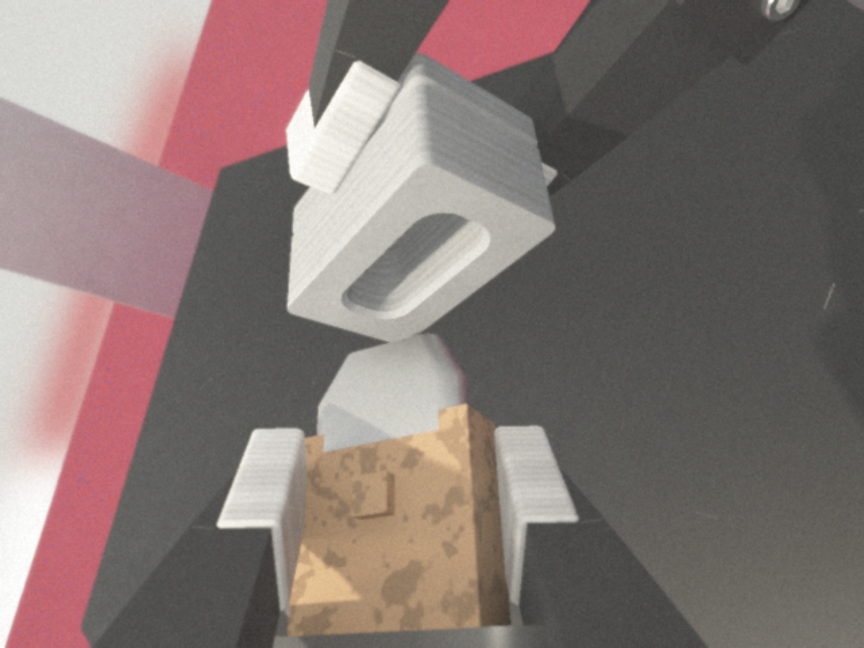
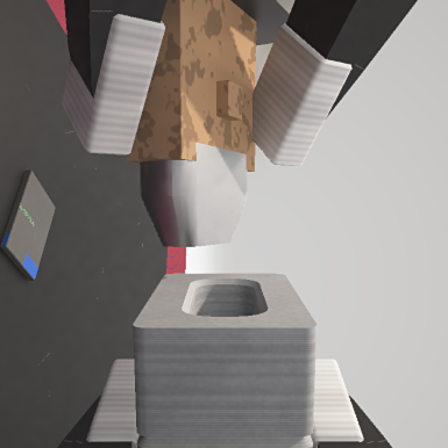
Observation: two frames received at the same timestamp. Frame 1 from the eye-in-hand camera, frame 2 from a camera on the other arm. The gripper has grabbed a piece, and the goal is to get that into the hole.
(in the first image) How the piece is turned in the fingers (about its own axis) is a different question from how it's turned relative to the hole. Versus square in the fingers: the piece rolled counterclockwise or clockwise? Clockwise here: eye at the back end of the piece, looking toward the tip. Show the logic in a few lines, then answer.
Across its tip, its midline runs from [352, 363] to [442, 339]
Square in the fingers, that would run from [343, 351] to [448, 351]
So it's rolled about 31° counterclockwise
Answer: counterclockwise
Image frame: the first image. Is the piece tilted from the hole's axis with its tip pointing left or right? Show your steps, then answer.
Tip at [396, 351]
30 mm back along its center line: [396, 533]
If it were straight, that would be at [402, 531]
The difference has a component of 6.7 px left
At about 6.77 px/mm, that's 6.7 / 6.77 = 1.0 mm
Its back end leans asin(1.0 / 30) = 2° that way, so its tip points right
Answer: right
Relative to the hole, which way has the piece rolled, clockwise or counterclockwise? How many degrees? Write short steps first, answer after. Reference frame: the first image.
Across its tip, its midline runs from [352, 363] to [442, 339]
Matched to the hole, that would run from [369, 369] to [426, 331]
So it's rolled about 26° clockwise
Answer: clockwise, 26°
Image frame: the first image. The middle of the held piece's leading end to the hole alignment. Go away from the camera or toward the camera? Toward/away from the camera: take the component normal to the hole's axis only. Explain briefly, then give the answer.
The first image: tip at [396, 351], hole at [411, 272]
The second image: tip at [198, 244], hole at [224, 294]
Let g be the gap along the axis, d the offset away from the first image's camera, and s the offset to the right in the first image
s ≈ -3.1 mm
In the first image it looks 13.3 mm out along the axis: 0.81 g + 0.58 d + 0.01 s = 13.3
In the second image it looks -5.0 mm across the axis (right is positive): -0.58 d - 0.82 s = -5.0
Solving: g = 7.1 mm, d = 13.0 mm
Answer: toward
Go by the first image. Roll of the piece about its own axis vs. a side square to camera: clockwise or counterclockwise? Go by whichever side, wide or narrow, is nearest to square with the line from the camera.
counterclockwise
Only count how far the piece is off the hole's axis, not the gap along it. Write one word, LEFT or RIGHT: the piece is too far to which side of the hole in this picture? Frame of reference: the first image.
LEFT
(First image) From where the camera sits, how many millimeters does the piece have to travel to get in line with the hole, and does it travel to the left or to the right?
3.1 mm, to the right
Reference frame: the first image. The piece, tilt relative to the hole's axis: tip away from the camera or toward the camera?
toward
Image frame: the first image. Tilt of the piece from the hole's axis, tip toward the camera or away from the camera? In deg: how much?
toward, 2°
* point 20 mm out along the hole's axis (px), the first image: [417, 386]
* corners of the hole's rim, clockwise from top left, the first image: [338, 304], [435, 210], [495, 236], [392, 320]
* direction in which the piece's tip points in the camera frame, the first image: [-0.02, -0.88, 0.47]
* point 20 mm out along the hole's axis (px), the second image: [224, 173]
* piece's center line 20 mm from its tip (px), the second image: [198, 135]
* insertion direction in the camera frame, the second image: [0.00, 0.98, 0.19]
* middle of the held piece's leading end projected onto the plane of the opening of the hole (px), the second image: [198, 281]
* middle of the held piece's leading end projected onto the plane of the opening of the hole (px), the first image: [394, 316]
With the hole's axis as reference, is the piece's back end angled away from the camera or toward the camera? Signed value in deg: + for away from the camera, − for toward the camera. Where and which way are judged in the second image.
+3
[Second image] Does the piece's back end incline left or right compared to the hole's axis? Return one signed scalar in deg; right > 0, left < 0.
0
